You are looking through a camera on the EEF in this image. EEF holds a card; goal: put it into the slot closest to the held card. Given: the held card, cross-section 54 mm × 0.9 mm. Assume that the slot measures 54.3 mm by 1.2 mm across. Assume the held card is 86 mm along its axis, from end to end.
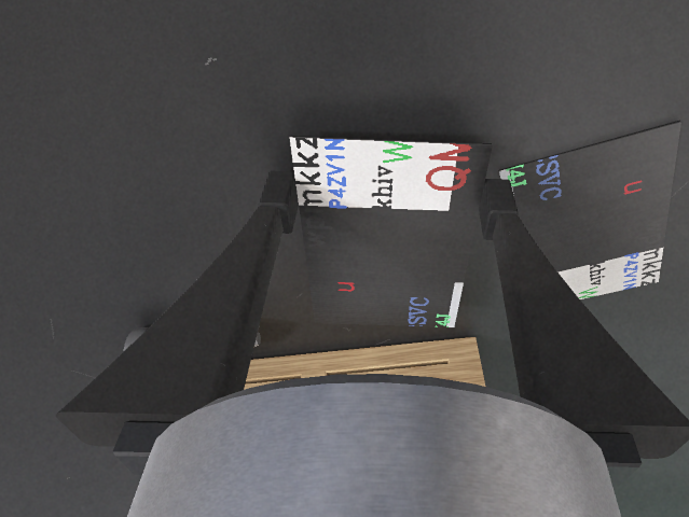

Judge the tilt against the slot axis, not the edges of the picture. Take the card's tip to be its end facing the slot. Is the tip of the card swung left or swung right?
It's swung left.
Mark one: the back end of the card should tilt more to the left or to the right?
left
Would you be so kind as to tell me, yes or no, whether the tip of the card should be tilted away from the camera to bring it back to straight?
Yes
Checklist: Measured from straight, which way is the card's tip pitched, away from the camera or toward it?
The tip is pitched 2.0° toward the camera.
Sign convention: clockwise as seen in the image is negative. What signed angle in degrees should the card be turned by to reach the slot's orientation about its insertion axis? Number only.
4.5
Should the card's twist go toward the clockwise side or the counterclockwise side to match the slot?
counterclockwise
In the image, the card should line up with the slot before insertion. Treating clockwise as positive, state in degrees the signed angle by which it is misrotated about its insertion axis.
+4.5°
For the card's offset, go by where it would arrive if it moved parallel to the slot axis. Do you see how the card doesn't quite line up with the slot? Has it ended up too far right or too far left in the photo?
It's ended up too far right.
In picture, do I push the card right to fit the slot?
No
